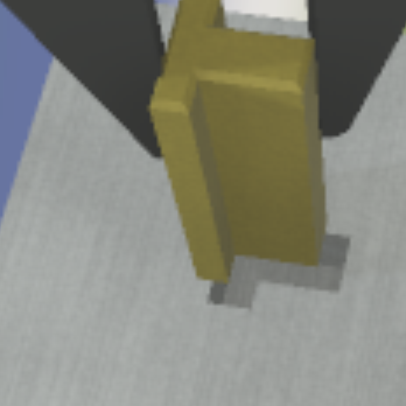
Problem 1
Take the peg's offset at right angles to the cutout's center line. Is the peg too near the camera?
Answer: No
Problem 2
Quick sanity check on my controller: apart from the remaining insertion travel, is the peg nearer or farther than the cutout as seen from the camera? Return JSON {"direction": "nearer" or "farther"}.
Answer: {"direction": "farther"}
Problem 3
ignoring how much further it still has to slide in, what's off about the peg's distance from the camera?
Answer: it's too far
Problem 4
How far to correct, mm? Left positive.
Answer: -2 mm
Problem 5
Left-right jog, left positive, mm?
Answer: -2 mm
